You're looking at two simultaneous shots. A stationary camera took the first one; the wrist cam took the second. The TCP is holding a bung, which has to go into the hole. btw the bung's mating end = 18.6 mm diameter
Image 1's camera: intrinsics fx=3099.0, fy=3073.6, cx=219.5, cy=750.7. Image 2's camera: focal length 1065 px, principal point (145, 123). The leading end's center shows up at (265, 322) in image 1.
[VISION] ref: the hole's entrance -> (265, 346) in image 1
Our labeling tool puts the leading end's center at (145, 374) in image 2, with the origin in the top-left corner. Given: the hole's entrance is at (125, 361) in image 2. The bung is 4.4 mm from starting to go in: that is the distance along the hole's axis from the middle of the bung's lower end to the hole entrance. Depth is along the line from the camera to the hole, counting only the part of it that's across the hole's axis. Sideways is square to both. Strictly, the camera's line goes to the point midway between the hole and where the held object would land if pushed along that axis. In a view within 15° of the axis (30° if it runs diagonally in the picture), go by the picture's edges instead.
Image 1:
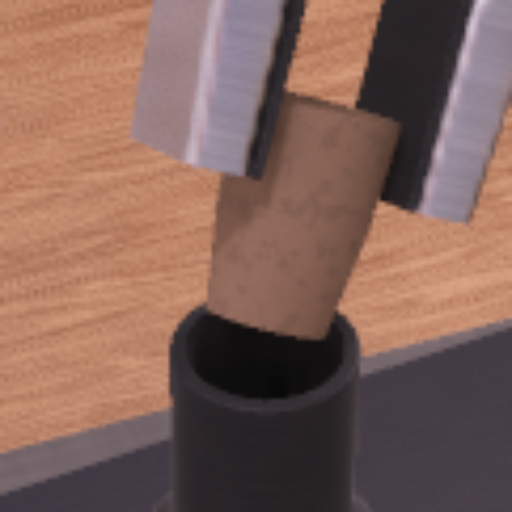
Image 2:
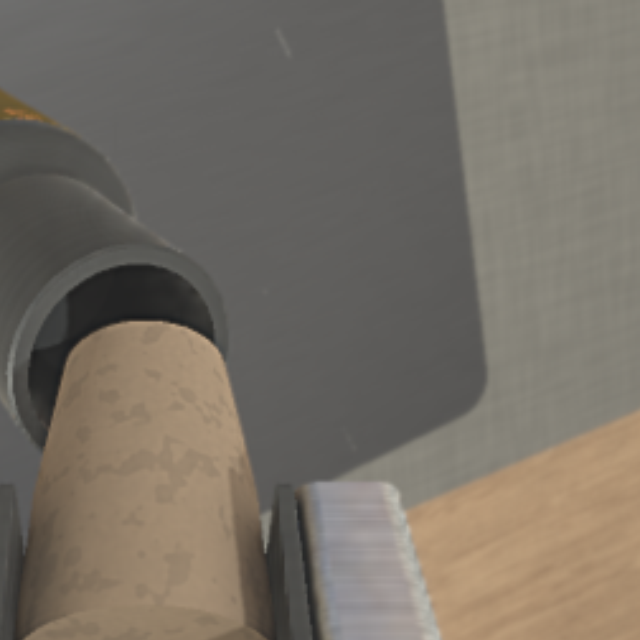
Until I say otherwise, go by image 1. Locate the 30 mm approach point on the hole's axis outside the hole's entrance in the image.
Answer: (268, 146)
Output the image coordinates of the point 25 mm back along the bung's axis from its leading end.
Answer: (317, 118)
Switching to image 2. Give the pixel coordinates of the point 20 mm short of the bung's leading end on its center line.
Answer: (145, 583)
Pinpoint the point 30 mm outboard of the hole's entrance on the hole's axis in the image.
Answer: (287, 528)
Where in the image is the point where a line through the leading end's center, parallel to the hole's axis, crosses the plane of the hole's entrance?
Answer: (126, 355)
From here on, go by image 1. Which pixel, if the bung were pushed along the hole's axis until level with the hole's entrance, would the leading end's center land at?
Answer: (264, 349)
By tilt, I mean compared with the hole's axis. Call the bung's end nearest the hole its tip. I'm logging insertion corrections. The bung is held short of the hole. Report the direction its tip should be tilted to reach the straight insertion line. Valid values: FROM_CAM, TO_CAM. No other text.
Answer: FROM_CAM
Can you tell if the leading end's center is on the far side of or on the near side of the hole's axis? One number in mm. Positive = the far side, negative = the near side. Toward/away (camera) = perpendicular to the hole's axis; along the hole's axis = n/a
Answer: -1
